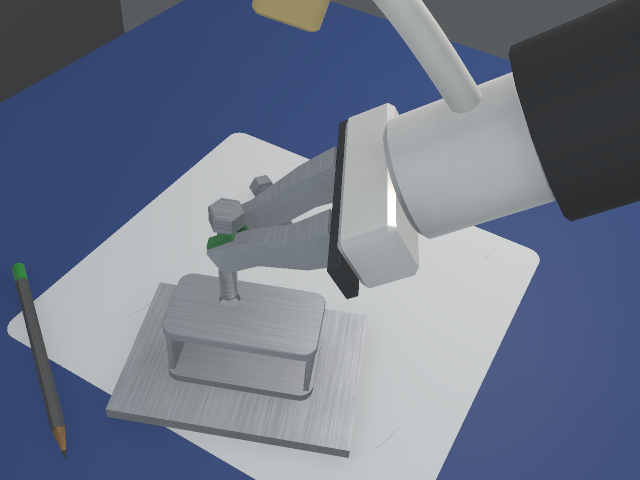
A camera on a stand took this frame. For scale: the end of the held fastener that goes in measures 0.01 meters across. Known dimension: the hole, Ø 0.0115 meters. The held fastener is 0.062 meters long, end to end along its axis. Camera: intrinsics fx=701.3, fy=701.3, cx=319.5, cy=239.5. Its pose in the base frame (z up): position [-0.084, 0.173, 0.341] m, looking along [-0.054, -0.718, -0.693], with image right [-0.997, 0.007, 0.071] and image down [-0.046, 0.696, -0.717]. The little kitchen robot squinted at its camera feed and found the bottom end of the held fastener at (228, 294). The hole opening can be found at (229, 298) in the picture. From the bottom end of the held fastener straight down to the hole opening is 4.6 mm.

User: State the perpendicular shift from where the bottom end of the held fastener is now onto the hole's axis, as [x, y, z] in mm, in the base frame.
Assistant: [-0.4, -0.8, 0.0]
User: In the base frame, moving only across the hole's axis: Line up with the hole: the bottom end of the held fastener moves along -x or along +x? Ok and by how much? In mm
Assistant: -x, 0.4 mm
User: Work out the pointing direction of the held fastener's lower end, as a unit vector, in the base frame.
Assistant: [0.00, 0.00, -1.00]
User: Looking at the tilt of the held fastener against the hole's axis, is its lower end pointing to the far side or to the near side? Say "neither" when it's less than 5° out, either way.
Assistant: neither
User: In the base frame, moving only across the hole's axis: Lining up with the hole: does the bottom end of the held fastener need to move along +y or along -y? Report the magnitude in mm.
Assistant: -y, 0.8 mm
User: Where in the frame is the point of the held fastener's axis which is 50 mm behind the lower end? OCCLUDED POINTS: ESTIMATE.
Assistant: (226, 226)
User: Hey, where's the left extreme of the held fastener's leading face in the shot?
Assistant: (219, 294)
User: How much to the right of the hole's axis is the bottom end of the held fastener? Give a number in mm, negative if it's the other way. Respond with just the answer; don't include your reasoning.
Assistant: -0.5
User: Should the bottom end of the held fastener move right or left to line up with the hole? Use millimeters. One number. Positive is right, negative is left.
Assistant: 0.5
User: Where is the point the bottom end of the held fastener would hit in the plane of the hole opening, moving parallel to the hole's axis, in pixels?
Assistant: (228, 299)
